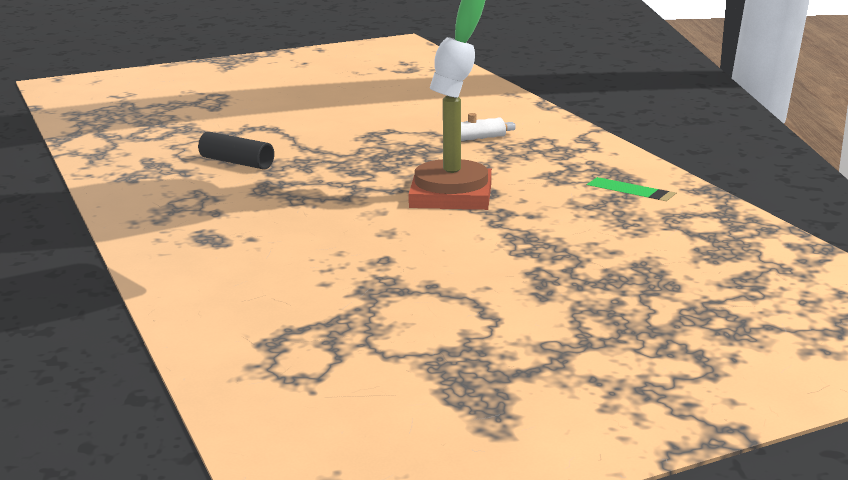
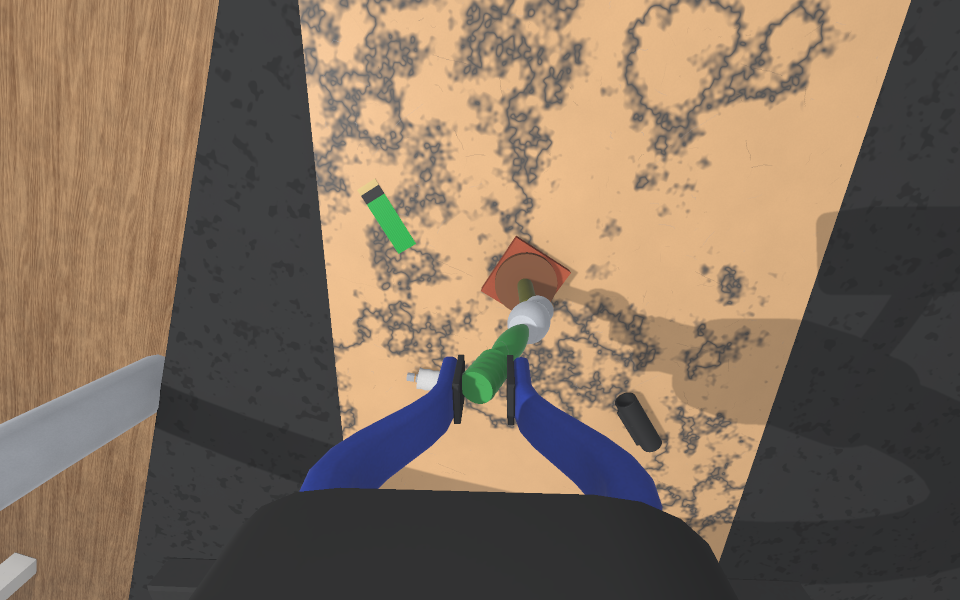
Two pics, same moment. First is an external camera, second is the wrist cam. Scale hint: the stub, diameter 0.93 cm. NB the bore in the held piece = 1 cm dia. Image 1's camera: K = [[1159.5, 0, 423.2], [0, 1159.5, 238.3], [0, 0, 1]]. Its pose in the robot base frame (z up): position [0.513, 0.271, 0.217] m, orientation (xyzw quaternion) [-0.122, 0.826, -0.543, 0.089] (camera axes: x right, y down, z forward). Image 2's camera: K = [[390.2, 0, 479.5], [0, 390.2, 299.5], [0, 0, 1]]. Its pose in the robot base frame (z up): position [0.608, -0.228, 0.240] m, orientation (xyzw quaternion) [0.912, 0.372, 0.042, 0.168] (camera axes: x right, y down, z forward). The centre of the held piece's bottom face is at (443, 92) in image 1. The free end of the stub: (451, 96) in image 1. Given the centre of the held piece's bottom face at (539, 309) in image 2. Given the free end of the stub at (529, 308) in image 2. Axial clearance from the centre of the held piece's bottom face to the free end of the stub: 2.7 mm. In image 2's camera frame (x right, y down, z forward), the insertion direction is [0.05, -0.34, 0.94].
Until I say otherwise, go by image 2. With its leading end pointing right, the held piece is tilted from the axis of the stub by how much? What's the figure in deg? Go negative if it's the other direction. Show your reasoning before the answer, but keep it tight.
Leading end at (539, 309)
50 mm back along its center line: (504, 352)
If it were straight, that would be at (551, 356)
The difference has a component of 44.4 px left
At about 2.57 px/mm, that's 44.4 / 2.57 = 17.3 mm
Its rear end leans asin(17.3 / 50) = 20° that way, so its leading end points right
So: +20

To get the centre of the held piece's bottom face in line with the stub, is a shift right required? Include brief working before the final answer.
Leading end at (539, 309), stub at (529, 308)
Gap along the axis ≈ 2.7 mm
Pushed straight on, it lands at (538, 307)
Its miss has a component of 9.0 px right
Scale that way ≈ 1.97 px/mm
Offset = 9.0 / 1.97 = 4.6 mm
So: no
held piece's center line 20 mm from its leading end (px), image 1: (456, 54)
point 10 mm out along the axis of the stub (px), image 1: (451, 77)
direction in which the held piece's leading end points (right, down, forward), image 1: [-0.30, 0.93, 0.22]
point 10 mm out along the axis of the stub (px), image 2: (530, 315)
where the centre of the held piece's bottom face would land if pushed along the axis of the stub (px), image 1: (443, 98)
